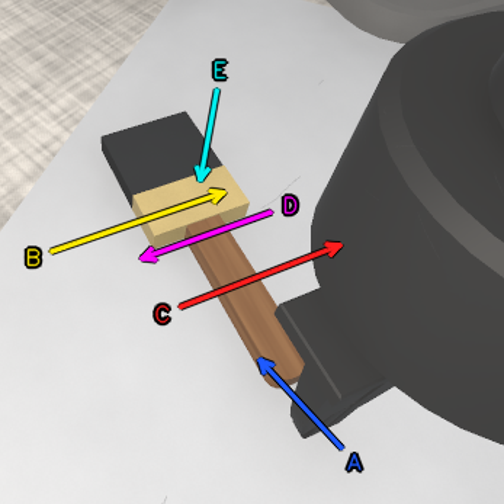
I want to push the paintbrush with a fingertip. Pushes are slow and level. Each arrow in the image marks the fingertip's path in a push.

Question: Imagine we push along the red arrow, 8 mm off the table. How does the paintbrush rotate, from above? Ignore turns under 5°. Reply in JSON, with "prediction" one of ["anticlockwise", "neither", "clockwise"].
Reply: {"prediction": "anticlockwise"}
